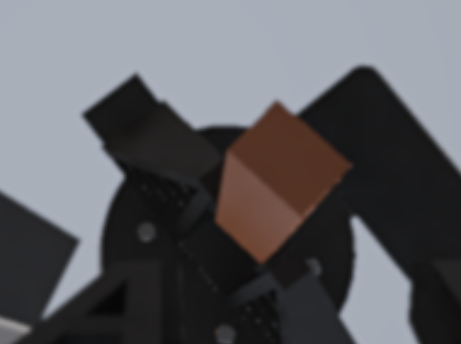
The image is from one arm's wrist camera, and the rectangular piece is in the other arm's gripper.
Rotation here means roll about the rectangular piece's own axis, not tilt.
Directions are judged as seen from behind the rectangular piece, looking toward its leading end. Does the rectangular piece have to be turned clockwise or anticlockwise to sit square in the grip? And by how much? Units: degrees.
anticlockwise, 9 degrees

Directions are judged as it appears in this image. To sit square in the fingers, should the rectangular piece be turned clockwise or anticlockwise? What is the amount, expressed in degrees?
clockwise, 9 degrees

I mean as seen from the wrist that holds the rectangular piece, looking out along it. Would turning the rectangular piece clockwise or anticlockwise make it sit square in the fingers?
anticlockwise
